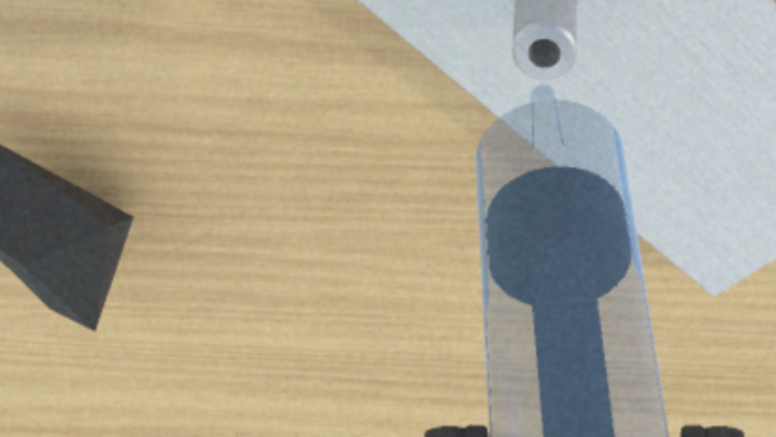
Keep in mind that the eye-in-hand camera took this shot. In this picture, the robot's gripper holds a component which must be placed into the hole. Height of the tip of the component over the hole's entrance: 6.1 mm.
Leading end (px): (542,94)
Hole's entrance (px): (544,53)
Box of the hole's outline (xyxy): [527, 38, 560, 68]
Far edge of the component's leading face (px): (542,104)
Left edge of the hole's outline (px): (527,52)
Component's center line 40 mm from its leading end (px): (569,349)
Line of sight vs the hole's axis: 33.8°
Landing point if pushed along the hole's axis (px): (543,64)
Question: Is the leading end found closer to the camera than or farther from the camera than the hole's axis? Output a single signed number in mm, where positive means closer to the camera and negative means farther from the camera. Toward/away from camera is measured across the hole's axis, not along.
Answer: -2
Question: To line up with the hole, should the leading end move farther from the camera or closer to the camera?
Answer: Closer
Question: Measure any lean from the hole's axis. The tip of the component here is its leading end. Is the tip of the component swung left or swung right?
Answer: It's swung left.
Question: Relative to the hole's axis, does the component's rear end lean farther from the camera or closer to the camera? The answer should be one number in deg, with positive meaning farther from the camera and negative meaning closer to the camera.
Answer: +2.2
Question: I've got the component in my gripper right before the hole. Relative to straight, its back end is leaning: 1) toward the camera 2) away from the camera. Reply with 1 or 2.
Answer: 2
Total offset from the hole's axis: 2 mm
